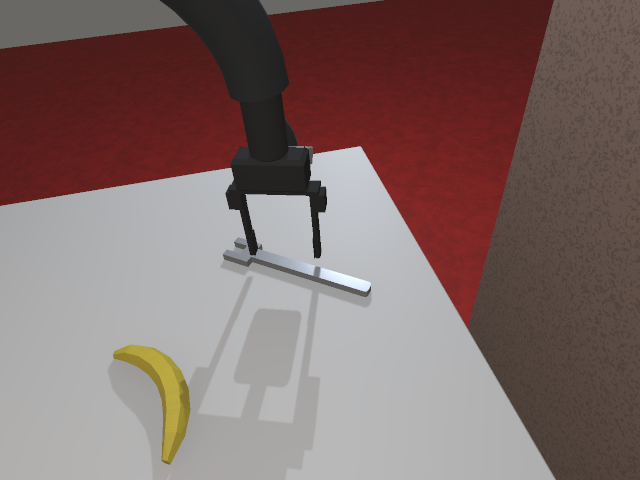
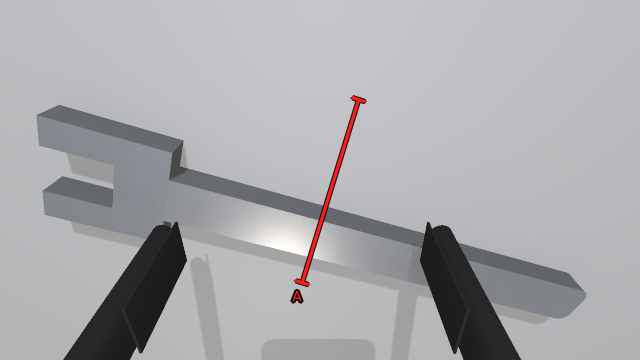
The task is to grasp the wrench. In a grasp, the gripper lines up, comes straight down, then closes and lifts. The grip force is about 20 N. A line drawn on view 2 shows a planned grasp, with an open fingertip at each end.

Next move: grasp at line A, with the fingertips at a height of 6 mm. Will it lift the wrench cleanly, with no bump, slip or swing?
Yes
